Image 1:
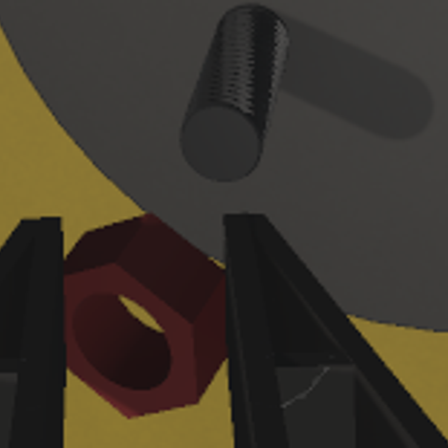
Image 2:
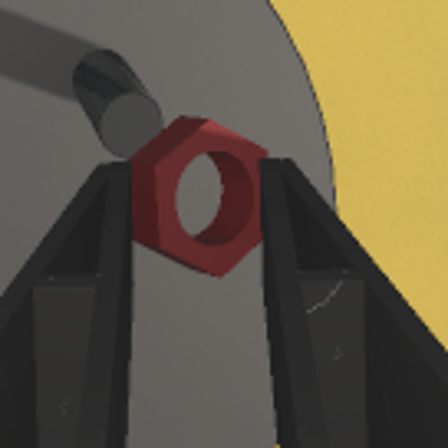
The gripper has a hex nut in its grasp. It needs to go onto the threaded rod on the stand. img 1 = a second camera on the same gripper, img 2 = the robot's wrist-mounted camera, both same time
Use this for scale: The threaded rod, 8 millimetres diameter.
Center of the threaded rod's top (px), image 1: x=220, y=144
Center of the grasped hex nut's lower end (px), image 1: x=159, y=287
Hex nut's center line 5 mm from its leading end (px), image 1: x=131, y=327
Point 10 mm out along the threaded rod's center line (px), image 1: x=203, y=197
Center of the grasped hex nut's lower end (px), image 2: x=183, y=191
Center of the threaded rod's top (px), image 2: x=131, y=126
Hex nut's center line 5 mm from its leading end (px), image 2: x=206, y=196
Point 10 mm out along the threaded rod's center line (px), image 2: x=145, y=149
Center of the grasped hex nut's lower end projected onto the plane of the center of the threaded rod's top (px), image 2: x=141, y=126
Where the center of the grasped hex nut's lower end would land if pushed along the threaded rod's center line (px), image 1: x=206, y=141

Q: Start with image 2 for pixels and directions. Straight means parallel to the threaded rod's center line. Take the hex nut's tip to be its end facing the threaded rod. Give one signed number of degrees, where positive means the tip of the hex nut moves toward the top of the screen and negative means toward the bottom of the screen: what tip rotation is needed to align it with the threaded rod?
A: 10

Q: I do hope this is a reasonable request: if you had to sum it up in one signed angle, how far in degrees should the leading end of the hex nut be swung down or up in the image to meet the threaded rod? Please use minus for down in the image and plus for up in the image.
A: +10°

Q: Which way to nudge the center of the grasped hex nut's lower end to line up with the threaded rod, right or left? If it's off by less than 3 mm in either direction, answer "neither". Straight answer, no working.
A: neither

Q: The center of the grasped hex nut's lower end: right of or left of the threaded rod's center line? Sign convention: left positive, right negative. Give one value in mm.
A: -1.3

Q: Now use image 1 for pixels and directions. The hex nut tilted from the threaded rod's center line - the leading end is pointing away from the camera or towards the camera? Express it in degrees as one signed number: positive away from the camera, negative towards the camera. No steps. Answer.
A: -14

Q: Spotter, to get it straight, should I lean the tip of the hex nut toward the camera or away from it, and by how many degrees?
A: Away from the camera, 14°
